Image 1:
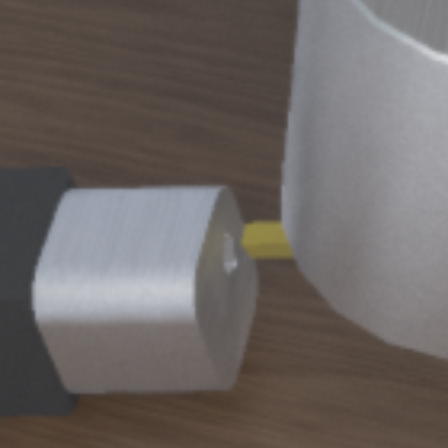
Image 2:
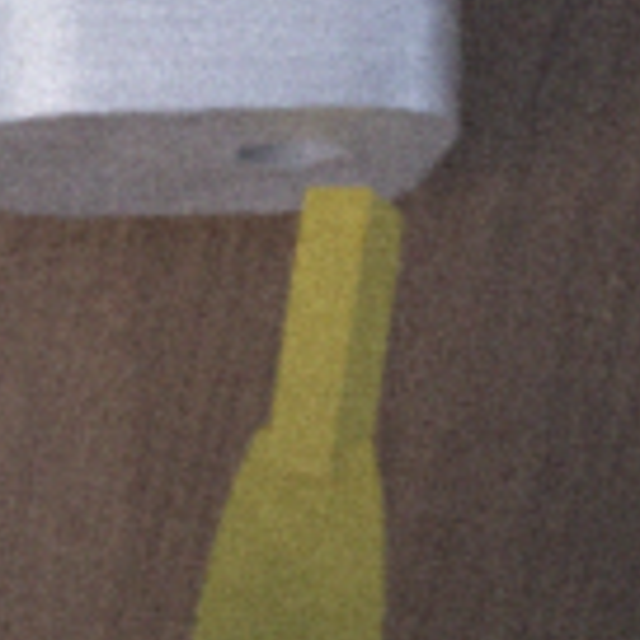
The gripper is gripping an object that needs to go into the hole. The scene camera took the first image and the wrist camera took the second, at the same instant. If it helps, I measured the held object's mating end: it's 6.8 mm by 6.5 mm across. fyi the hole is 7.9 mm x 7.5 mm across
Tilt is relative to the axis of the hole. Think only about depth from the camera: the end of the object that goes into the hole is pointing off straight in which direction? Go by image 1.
Away from the camera

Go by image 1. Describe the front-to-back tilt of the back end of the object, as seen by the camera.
Leaning toward the camera

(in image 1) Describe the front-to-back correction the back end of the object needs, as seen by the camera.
Leaning away from the camera

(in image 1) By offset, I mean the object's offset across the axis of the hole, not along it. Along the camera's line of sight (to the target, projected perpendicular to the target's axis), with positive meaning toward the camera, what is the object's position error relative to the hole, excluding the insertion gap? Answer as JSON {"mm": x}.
{"mm": -2.4}

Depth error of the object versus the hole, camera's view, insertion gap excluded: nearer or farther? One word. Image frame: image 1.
farther

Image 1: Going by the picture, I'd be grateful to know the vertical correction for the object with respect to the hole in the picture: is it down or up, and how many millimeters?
Down, 2.6 mm

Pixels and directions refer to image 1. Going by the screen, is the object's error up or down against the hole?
The error is up on the screen.

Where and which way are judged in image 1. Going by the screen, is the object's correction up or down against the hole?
The correction is down on the screen.
